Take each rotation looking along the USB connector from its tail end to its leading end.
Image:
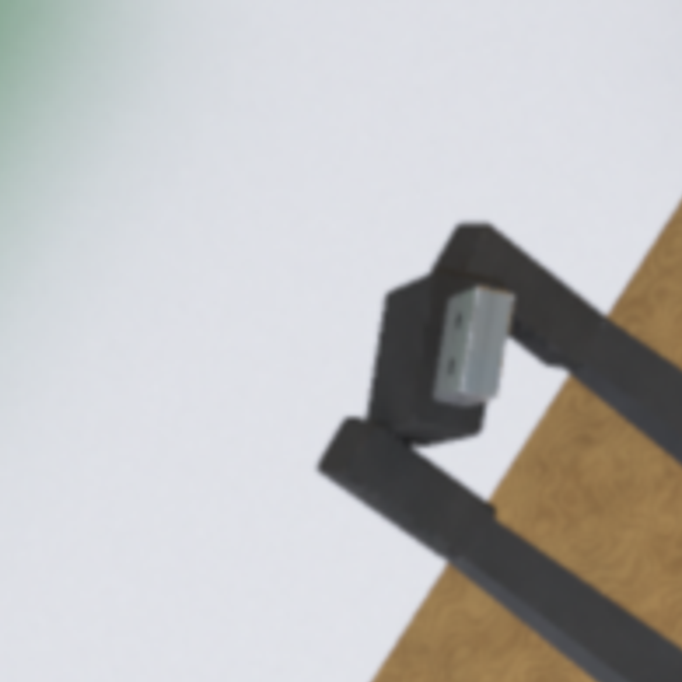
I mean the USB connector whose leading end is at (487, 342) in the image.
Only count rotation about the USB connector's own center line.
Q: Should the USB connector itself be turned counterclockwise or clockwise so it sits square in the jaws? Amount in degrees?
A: counterclockwise, 22°
